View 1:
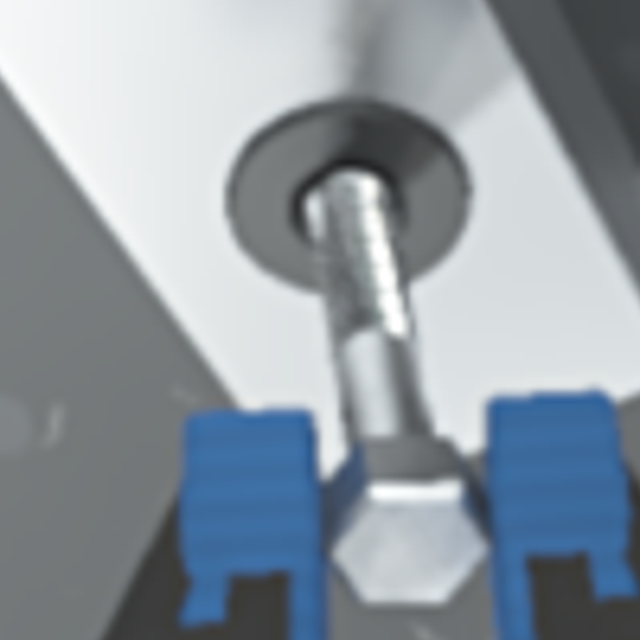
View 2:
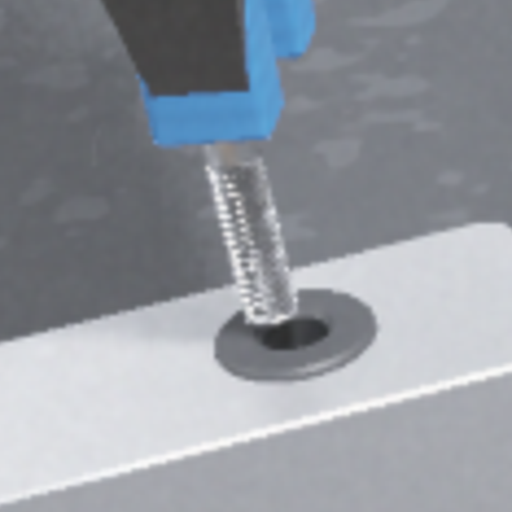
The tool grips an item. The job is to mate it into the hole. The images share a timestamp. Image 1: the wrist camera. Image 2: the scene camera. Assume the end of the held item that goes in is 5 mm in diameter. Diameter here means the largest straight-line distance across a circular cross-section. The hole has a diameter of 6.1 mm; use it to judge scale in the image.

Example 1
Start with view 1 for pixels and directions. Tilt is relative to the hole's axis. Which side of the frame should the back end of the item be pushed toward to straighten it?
Left
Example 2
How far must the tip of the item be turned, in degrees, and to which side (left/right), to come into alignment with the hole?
5 degrees, right
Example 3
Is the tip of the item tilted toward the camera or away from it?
away
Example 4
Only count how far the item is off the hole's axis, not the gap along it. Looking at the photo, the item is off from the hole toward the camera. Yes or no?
Yes
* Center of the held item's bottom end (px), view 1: [348, 204]
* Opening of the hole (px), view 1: [349, 209]
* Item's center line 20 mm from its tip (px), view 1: [387, 421]
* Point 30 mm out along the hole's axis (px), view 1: [363, 581]
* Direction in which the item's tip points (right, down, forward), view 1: [-0.15, -0.62, 0.77]
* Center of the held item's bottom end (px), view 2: [272, 313]
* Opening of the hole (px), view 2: [294, 328]
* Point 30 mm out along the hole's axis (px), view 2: [230, 18]
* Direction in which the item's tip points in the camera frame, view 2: [0.19, 0.84, 0.51]
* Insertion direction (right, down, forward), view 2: [0.13, 0.80, 0.59]
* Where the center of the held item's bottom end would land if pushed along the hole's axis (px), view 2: [276, 329]
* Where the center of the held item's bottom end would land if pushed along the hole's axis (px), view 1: [347, 187]
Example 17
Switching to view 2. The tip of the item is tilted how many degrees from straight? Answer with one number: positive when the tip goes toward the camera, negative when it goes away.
+6°
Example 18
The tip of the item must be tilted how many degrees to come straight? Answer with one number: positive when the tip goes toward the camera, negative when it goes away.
-6°
